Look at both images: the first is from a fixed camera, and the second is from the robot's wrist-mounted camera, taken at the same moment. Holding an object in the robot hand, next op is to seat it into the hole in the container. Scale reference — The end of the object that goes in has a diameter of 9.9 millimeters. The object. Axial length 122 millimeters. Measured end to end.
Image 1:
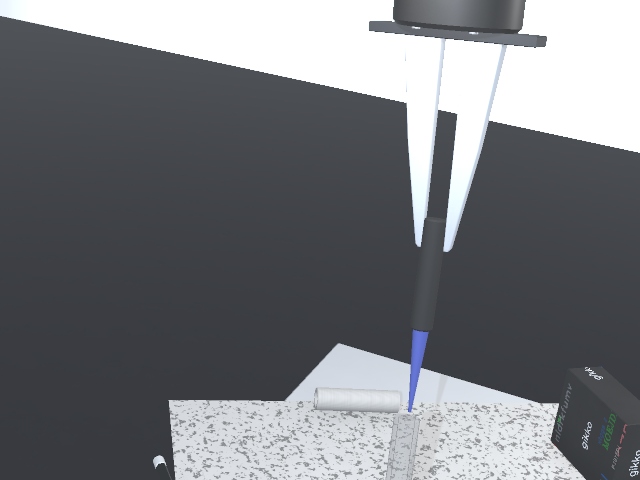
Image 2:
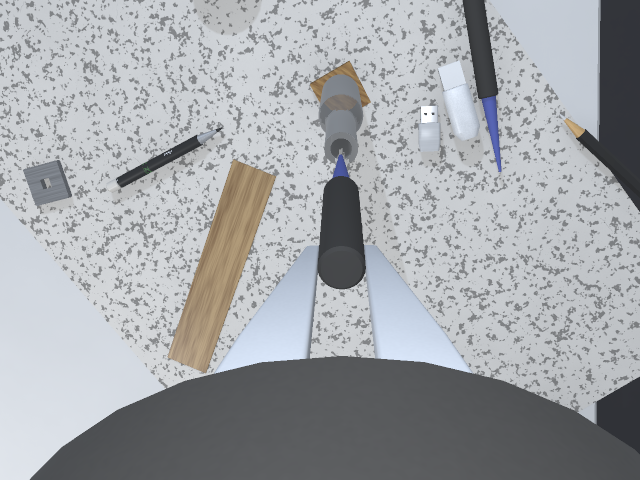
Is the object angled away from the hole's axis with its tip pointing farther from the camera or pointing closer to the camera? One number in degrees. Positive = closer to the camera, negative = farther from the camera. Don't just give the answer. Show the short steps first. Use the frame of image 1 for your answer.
If it were straight, the object would be seen about 71° from end-on
It's seen about 71° from end-on
Its back end leans 71 - 71 = 0°
Answer: 0
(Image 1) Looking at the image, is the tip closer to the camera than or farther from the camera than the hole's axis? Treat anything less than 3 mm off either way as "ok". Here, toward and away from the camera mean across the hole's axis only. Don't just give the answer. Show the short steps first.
Image 1: tip at (409, 411), hole at (407, 418)
Image 2: tip at (340, 156), hole at (341, 149)
Let g be the gap along the axis, d the offset away from image 1's camera, and s the offset to the right in image 1
s ≈ 1.1 mm
In image 1 it looks 4.0 mm out along the axis: 0.95 g + 0.32 d = 4.0
In image 2 it looks 3.4 mm out along the axis: 0.25 g + 0.92 d + 0.31 s = 3.4
Solving: g = 3.4 mm, d = 2.4 mm
Answer: ok
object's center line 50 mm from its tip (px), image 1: (420, 334)
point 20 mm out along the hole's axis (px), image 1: (411, 387)
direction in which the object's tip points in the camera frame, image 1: [-0.12, 0.98, 0.17]
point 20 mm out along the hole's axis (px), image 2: (341, 160)
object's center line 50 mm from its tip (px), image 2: (341, 189)
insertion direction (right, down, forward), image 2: [0.03, -0.42, 0.91]
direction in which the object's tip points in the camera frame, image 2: [0.03, -0.42, 0.91]
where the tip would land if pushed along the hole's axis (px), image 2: (340, 154)
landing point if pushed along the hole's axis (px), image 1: (408, 417)
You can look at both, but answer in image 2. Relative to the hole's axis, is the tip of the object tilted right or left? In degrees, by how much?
0°
